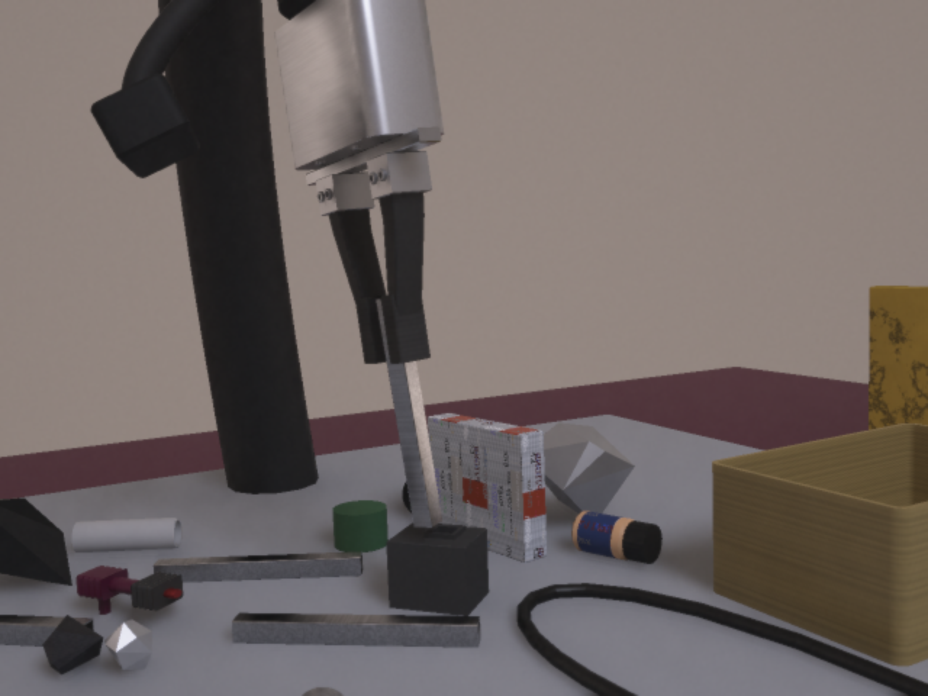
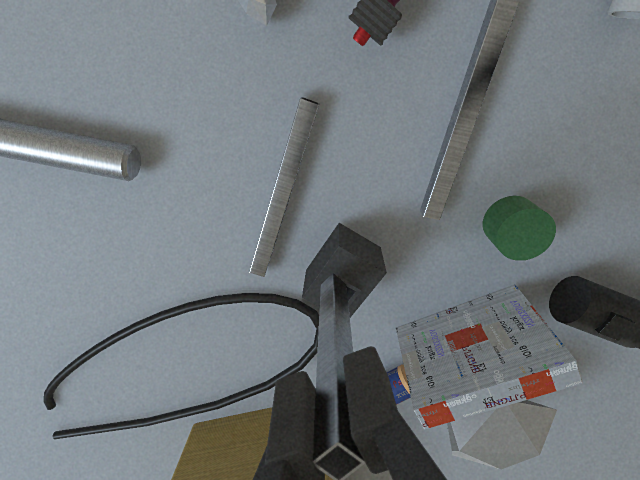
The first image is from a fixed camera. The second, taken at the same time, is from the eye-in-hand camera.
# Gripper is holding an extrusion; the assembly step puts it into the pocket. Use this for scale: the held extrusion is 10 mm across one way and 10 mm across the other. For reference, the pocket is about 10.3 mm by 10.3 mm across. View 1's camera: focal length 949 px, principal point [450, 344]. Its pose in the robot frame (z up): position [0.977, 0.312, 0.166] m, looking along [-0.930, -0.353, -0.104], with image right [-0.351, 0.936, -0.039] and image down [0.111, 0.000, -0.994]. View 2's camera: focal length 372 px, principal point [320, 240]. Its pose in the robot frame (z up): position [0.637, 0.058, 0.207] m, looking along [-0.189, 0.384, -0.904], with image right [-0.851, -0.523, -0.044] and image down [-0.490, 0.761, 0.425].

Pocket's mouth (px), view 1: [445, 529]
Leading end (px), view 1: [428, 523]
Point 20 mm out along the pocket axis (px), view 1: [443, 487]
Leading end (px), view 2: [333, 285]
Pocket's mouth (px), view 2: [342, 294]
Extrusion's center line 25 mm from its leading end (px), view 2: [334, 308]
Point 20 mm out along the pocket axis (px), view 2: [343, 316]
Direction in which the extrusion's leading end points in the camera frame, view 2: [0.02, -0.32, 0.95]
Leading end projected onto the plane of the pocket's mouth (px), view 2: [333, 280]
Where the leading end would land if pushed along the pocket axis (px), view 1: [428, 533]

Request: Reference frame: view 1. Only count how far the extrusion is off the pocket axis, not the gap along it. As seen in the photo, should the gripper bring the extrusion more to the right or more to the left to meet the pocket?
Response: It should bring it more to the right.

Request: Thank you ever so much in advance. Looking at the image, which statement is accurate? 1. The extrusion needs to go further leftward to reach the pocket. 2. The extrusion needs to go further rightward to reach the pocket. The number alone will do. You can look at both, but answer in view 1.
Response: 2

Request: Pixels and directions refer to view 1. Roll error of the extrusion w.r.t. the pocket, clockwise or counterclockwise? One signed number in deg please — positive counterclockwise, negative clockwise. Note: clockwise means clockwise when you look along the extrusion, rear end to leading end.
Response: -11

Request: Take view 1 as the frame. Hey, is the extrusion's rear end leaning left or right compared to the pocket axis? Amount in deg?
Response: Left, 7 deg

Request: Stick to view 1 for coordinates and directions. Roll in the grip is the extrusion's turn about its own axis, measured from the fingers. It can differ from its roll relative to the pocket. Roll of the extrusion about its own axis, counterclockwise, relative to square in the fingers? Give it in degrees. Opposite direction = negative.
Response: 24

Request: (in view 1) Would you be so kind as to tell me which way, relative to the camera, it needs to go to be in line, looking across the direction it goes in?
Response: Away from the camera

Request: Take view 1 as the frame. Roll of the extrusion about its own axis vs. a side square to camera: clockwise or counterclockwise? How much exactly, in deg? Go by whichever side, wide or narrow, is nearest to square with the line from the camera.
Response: Hard to tell from this view: probably between 43 deg clockwise and 11 deg clockwise. I'd look again from closer, or from another side.

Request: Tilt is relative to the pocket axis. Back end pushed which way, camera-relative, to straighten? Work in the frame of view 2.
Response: Away from the camera.

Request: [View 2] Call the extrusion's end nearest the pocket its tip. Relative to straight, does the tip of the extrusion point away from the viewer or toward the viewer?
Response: away
